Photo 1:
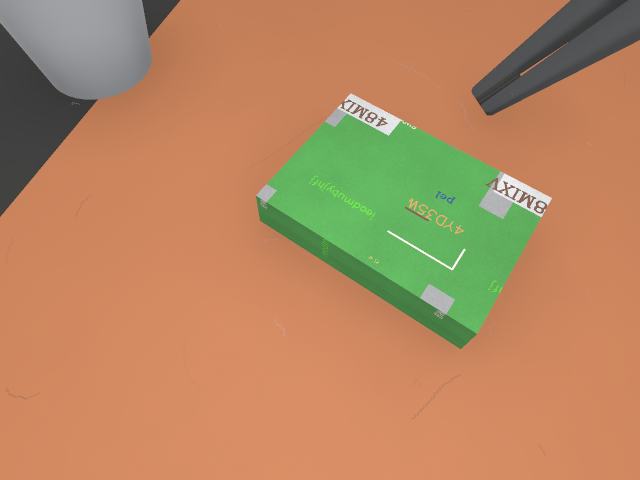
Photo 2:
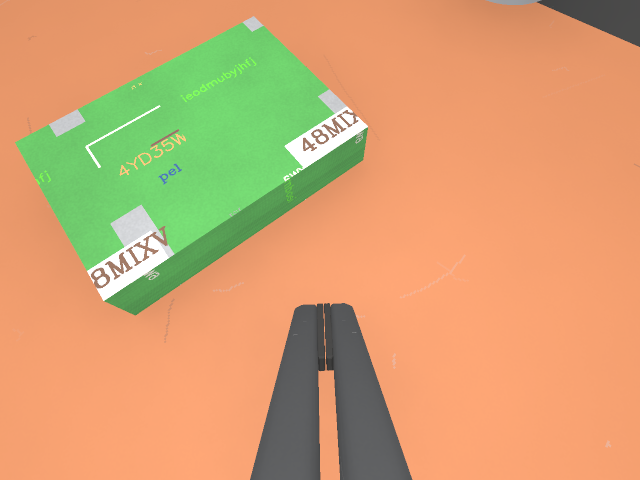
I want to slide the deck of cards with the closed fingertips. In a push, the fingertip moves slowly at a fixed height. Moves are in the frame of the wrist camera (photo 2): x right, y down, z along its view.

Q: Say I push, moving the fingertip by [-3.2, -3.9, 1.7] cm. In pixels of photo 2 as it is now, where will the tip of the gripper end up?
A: [228, 184]

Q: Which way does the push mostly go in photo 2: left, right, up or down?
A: up

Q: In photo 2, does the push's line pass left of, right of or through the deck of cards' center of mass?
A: Through it

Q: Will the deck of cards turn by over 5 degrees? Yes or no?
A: No
